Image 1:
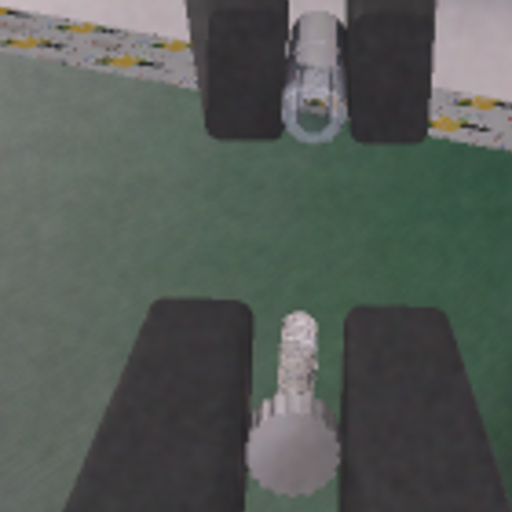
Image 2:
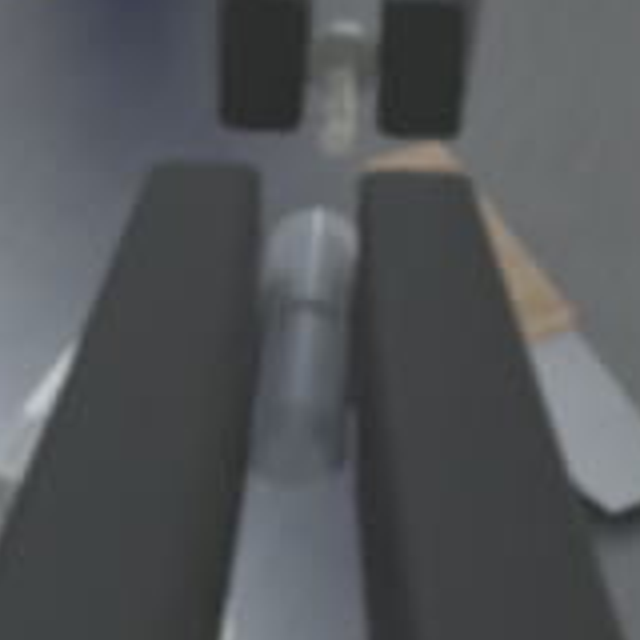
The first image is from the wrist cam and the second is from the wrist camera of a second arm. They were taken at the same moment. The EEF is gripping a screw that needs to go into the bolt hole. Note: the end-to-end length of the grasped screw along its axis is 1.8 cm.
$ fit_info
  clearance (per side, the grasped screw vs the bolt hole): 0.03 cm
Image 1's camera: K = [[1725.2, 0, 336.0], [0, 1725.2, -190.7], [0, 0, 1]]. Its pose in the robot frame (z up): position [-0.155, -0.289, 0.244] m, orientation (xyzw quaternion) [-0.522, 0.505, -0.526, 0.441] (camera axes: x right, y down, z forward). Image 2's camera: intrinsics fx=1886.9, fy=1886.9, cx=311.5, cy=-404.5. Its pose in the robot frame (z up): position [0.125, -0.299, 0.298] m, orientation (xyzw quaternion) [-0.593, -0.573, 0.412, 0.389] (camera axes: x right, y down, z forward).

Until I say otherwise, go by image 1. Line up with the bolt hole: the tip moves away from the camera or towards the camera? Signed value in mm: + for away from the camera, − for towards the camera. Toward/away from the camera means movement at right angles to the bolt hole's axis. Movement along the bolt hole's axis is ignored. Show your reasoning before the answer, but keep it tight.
Image 1: tip at (299, 327), bolt hole at (313, 116)
Image 2: tip at (335, 140), bolt hole at (316, 245)
Let g be the gap along the axis, d the offset away from image 1's camera, and s the offset to the right in image 1
s ≈ 0.0 mm
In image 1 it looks 17.5 mm out along the axis: 0.38 g + 0.92 d = 17.5
In image 2 it looks 8.9 mm out along the axis: 0.52 g - 0.85 d - 0.08 s = 8.9
Solving: g = 28.8 mm, d = 7.1 mm
So: -7.1
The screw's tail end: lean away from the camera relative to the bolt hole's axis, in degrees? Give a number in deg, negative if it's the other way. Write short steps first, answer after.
If it were straight, the screw would be seen about 29° from end-on
It's seen about 30° from end-on
Its tail end leans 30 - 29 = 1° away from the camera, so its tip points towards the camera
So: 1
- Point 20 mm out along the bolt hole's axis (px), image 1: (307, 205)
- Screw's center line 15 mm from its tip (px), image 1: (293, 432)
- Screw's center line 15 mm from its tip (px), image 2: (342, 67)
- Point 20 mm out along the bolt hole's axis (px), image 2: (331, 115)
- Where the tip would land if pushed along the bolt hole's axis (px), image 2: (316, 331)
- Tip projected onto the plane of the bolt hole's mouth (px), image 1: (309, 181)
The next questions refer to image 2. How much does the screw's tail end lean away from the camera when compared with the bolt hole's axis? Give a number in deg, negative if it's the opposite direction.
1
